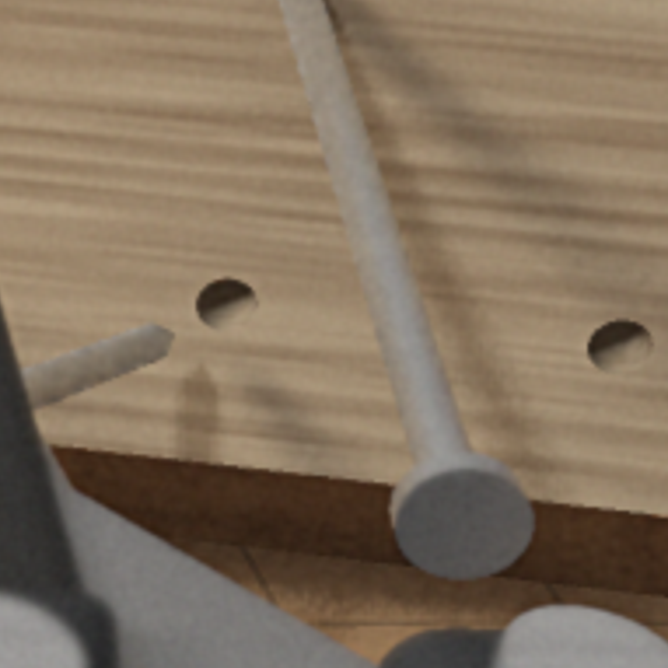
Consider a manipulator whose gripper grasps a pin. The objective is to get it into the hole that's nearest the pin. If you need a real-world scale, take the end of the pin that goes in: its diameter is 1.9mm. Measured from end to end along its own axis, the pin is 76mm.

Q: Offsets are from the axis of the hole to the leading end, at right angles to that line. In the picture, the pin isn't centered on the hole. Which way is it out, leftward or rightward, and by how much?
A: Leftward, 2.9 mm
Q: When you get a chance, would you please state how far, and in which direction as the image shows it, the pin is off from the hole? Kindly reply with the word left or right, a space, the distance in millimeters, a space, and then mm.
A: left 2.9 mm
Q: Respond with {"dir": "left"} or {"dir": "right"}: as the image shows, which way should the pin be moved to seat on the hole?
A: {"dir": "right"}
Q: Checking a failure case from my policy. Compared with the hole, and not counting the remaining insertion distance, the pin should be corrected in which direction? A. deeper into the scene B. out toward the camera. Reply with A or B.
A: A
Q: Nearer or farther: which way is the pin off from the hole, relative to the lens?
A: Nearer
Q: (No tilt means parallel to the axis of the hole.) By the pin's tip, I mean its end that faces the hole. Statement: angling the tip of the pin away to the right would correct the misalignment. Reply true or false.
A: false
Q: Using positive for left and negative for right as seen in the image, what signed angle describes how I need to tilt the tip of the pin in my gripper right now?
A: 20°
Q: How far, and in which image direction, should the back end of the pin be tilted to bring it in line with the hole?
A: 20° to the right
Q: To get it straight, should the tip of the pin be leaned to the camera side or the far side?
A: Lean it 24° to the camera side.
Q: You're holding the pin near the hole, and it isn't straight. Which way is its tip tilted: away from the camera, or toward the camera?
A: away
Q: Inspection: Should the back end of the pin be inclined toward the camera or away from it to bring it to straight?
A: The back end should be inclined 24° away from the camera.
